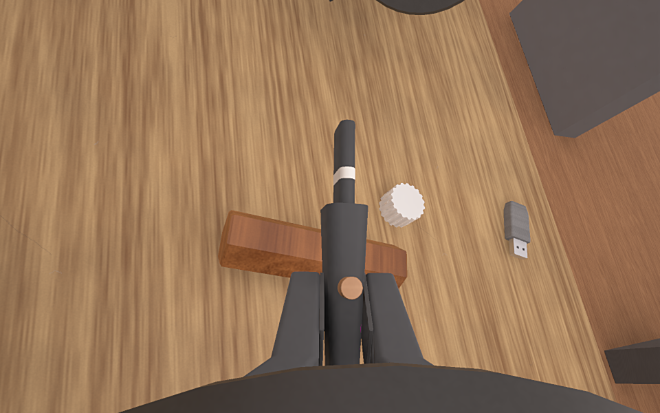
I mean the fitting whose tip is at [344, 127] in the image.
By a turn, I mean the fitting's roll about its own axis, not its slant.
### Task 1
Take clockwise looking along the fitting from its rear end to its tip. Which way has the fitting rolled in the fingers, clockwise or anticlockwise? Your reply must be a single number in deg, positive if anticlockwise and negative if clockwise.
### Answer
-9

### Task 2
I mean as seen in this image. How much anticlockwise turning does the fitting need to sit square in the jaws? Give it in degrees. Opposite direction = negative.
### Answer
9

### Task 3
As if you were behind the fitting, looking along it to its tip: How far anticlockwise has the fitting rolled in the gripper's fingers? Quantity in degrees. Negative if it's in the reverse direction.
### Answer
-9
